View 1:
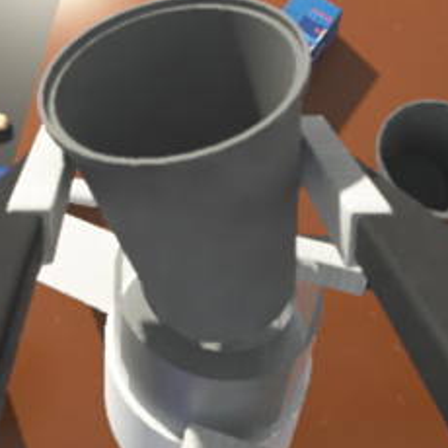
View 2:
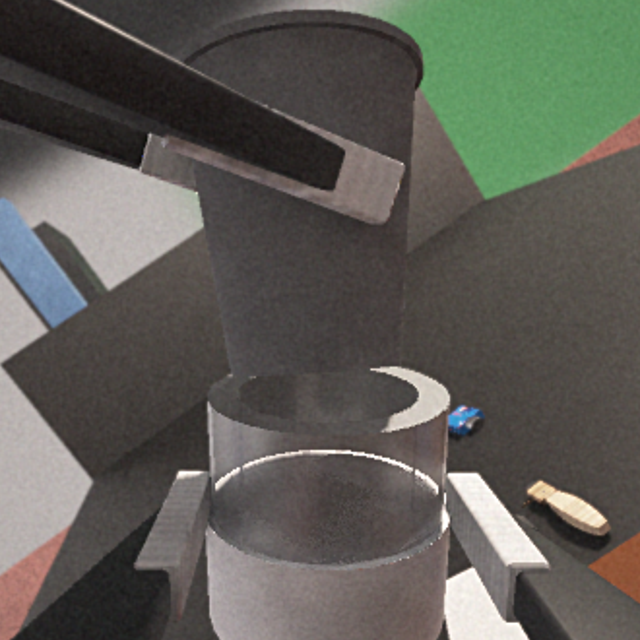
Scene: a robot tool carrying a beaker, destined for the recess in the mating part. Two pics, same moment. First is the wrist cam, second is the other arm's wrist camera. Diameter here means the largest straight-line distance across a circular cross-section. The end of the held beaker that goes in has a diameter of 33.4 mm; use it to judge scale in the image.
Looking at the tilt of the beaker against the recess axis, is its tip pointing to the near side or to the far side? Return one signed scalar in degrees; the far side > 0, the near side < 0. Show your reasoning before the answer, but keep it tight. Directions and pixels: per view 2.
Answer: If it were straight, the beaker would be seen about 74° from end-on
It's seen about 88° from end-on
Its tail end leans 88 - 74 = 14° to the far side, so its tip points to the near side
Answer: -14
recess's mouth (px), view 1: (217, 272)
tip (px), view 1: (220, 269)
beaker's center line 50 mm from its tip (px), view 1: (177, 95)
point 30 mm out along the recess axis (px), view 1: (231, 179)
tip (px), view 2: (316, 370)
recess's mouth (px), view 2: (327, 390)
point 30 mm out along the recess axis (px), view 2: (328, 238)
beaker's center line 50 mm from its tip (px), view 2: (299, 118)
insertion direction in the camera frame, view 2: [0.00, 0.97, 0.25]
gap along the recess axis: 4.4 mm
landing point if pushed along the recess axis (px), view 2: (315, 391)
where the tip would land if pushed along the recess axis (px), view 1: (218, 282)
